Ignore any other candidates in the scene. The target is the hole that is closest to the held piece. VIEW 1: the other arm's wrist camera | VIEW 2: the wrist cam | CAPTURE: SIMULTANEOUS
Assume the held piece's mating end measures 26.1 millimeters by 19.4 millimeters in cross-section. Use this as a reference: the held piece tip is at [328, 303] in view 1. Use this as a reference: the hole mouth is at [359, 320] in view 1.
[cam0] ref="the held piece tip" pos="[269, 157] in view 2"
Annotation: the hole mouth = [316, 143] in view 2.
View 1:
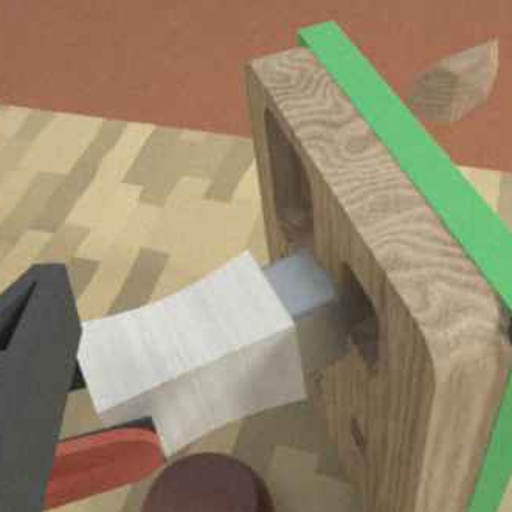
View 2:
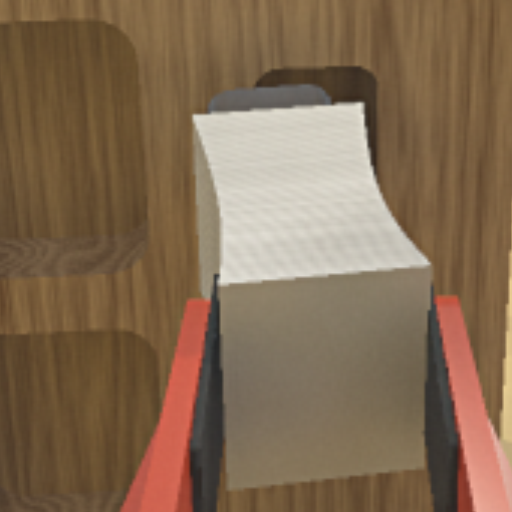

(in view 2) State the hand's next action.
Swing the held piece's rear end 4 degrees to the left and 3 degrees nearer to the camera, pivoting on its tip. Move the held piece 7.9 mm to the right and 0.9 mm further from the camera. Then slide it straight in.
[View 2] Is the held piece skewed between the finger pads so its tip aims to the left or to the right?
left
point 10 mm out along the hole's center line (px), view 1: [320, 334]
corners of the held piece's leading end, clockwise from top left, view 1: [307, 243], [344, 296], [348, 359], [315, 308]
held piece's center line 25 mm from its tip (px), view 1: [234, 345]
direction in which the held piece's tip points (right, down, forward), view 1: [0.90, -0.40, 0.17]
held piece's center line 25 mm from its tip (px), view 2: [290, 239]
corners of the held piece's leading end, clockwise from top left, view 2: [208, 91], [325, 83], [326, 219], [214, 228]
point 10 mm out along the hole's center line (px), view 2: [321, 170]
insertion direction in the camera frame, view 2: [-0.08, -0.39, 0.92]
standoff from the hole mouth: 4.7 mm
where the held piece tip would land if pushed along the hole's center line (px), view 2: [267, 145]
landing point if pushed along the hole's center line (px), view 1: [346, 296]
